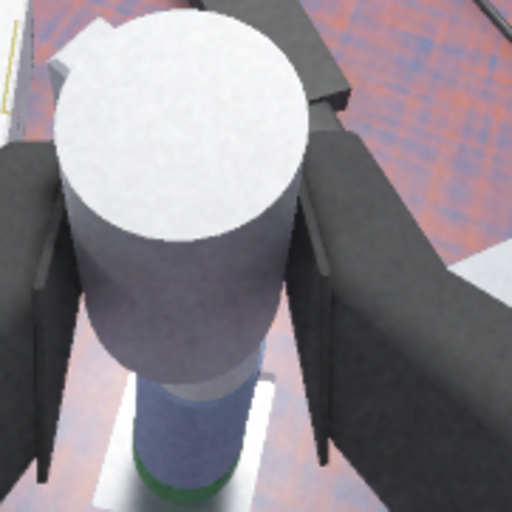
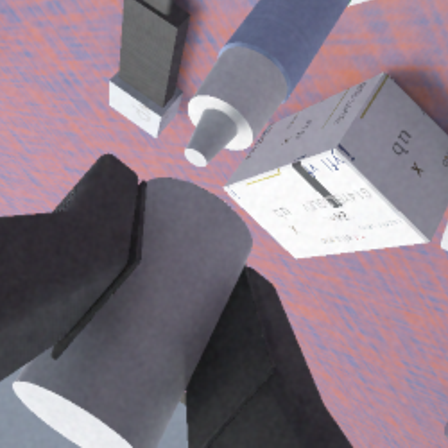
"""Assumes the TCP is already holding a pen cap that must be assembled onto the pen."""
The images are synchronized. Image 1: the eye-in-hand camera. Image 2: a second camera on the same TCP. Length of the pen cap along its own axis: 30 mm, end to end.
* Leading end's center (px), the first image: (183, 279)
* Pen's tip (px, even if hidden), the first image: (213, 258)
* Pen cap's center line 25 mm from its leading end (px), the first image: (182, 147)
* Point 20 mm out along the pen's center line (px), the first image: (227, 158)
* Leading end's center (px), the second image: (196, 218)
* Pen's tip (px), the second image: (195, 157)
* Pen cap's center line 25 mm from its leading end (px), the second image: (100, 388)
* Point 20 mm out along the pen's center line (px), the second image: (123, 259)
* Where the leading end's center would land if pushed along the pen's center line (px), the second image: (233, 161)
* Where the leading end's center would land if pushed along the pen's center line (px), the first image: (178, 330)

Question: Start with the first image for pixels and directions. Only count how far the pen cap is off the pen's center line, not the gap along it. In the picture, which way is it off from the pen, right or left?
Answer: left

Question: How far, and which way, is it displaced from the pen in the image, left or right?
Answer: 3 mm left

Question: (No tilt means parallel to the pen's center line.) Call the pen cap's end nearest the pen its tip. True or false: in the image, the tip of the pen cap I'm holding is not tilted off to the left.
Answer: True

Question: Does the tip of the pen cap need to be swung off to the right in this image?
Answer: No.

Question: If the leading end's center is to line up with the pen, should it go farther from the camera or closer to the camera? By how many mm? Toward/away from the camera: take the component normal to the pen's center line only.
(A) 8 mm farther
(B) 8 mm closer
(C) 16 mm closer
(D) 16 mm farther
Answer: A

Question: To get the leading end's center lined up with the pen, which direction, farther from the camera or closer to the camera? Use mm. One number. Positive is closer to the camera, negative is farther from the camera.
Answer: -8

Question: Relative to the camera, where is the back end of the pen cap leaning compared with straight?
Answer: Toward the camera

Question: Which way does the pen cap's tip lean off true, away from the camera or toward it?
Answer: Away

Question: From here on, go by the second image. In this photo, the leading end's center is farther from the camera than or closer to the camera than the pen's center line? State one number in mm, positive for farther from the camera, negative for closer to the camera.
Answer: -6

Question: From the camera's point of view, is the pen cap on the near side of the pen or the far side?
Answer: The near side.
